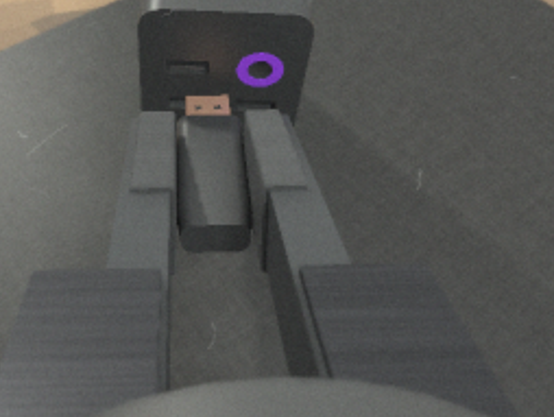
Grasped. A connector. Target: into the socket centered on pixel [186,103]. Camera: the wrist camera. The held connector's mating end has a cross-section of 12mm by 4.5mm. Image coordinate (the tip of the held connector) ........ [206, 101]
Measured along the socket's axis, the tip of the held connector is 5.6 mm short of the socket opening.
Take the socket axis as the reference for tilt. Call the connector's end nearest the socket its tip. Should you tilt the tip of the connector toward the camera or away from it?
toward

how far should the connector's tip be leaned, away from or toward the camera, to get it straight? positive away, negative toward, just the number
-10°

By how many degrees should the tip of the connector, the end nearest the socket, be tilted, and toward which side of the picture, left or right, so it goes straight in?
3° to the right

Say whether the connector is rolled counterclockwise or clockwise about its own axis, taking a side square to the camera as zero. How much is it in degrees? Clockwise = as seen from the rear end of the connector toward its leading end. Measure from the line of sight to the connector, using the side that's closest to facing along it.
Clockwise, 4°

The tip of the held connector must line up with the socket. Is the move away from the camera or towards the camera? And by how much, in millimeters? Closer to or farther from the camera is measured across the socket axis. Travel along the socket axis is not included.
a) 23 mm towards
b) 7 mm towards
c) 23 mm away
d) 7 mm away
d

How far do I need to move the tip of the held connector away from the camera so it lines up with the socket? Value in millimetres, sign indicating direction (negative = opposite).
7

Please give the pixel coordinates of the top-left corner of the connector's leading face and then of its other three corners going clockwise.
[185, 95], [228, 94], [227, 107], [185, 108]

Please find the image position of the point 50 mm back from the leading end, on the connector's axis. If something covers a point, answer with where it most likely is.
[215, 234]

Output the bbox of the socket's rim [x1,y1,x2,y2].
[165, 96, 207, 109]

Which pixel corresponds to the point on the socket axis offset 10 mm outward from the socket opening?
[184, 128]

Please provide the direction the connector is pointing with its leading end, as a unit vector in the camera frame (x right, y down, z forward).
[-0.02, -0.65, 0.76]

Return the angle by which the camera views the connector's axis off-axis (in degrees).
37°

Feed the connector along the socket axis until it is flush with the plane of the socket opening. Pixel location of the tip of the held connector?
[207, 87]

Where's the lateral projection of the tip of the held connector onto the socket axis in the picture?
[185, 117]
